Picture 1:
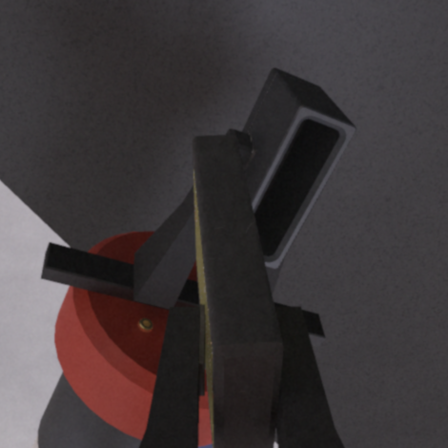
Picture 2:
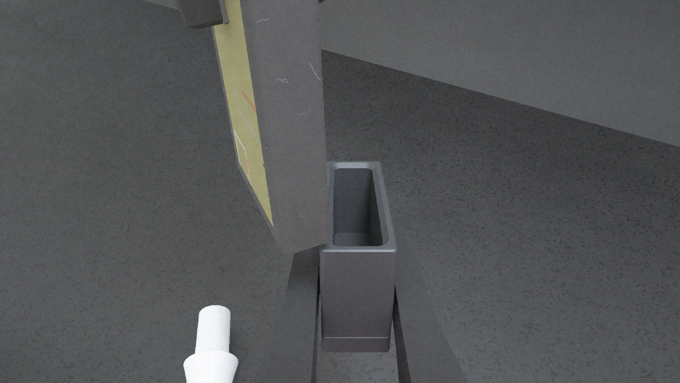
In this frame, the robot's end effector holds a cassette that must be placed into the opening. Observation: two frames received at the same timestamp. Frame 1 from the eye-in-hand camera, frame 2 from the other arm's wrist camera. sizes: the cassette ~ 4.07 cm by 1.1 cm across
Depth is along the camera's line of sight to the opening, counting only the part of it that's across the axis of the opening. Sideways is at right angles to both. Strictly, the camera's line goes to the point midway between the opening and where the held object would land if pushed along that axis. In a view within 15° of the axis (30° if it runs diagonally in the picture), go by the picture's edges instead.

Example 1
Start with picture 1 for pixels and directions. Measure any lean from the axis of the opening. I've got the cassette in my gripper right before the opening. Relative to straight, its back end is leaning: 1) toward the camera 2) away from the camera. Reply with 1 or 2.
2

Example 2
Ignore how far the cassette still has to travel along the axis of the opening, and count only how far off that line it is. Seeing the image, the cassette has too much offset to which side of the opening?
The left

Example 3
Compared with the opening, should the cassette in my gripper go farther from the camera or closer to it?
It should go farther from the camera.

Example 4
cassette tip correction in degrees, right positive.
-6

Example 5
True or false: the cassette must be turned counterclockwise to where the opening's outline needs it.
False
